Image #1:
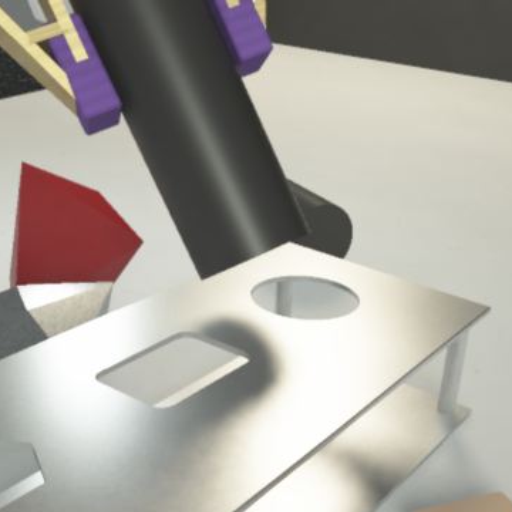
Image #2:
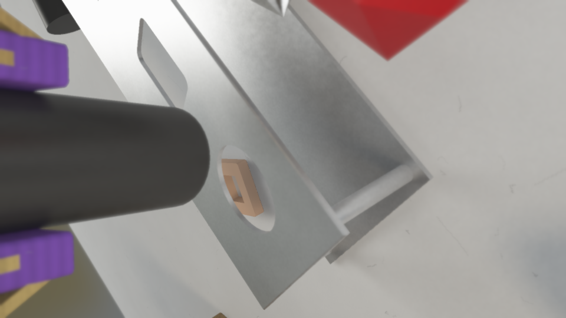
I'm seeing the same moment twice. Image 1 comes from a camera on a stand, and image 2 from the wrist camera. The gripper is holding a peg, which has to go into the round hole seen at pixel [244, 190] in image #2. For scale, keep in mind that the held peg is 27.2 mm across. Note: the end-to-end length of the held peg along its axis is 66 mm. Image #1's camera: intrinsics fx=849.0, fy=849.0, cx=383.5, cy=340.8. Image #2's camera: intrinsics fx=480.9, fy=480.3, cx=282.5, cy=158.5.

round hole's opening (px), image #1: [305, 296]
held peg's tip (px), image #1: [256, 256]
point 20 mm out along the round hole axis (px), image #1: [311, 220]
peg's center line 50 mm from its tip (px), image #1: [159, 46]
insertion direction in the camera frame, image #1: [-0.11, 0.89, 0.45]
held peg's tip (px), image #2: [169, 157]
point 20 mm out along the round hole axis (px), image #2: [183, 221]
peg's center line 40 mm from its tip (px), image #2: [33, 160]
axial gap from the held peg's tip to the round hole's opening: 15 mm
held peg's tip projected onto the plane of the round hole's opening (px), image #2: [214, 138]
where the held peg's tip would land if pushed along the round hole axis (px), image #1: [253, 314]

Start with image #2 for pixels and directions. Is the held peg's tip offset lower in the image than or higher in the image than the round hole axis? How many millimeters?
higher, 17 mm

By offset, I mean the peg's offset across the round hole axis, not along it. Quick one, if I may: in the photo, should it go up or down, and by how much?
Down, 17 mm

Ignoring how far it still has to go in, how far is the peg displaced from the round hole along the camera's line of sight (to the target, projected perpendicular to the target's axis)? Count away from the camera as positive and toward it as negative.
+3 mm

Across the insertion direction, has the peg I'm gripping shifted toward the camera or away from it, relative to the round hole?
It has shifted away from the camera.

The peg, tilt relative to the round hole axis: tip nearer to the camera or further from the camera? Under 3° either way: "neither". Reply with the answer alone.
further

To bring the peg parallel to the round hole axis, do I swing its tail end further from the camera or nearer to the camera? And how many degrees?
further, 32°

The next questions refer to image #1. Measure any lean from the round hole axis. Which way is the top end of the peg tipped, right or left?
It's tipped left.

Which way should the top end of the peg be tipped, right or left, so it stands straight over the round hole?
It should be tipped right.
